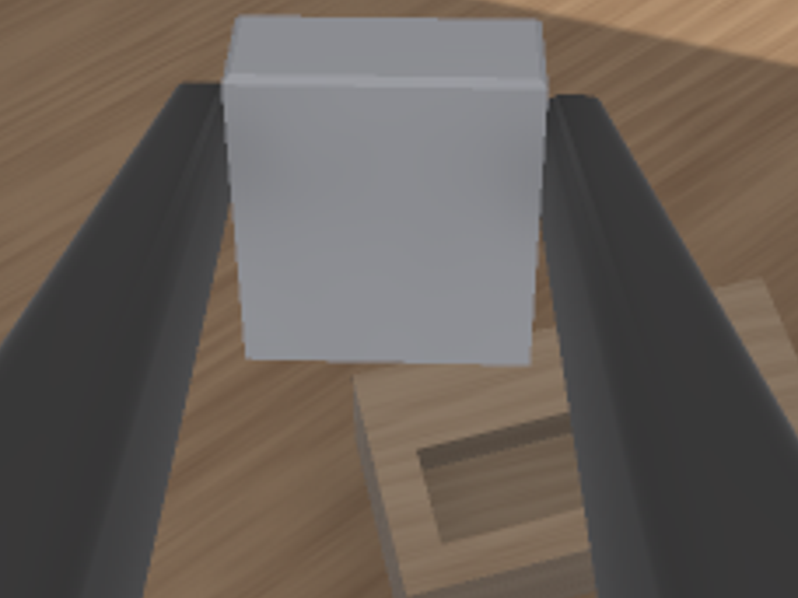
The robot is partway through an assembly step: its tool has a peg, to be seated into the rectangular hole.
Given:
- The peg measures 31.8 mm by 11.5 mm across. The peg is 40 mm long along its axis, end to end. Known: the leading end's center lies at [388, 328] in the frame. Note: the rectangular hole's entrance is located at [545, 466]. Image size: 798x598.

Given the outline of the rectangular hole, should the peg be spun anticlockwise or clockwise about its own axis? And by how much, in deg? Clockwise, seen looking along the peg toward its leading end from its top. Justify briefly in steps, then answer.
Across its leading end, its midline runs from [258, 325] to [520, 331]
Matched to the rectangular hole, that would run from [259, 353] to [513, 304]
So it's rolled about 16° clockwise
=> anticlockwise, 16 degrees

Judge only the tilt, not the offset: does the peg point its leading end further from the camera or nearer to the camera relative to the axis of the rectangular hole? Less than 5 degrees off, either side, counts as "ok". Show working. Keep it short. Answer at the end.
Leading end at [388, 328]
30 mm back along its center line: [386, 126]
If it were straight, that would be at [389, 209]
The difference has a component of 90.4 px further from the camera
At about 8.74 px/mm, that's 90.4 / 8.74 = 10.3 mm
Its top leans asin(10.3 / 30) = 20° that way, so its leading end points nearer to the camera
=> nearer

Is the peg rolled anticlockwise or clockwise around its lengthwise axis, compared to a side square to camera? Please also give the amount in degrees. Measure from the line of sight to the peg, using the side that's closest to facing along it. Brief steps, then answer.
Across its leading end, its midline runs from [258, 325] to [520, 331]
Square to the camera, that would run from [257, 329] to [520, 327]
So it's rolled about 2° clockwise
=> clockwise, 2 degrees

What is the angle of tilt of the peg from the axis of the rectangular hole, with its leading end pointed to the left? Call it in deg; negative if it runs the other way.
-4
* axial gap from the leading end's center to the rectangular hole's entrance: 43.3 mm
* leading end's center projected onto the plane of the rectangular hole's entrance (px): [387, 450]
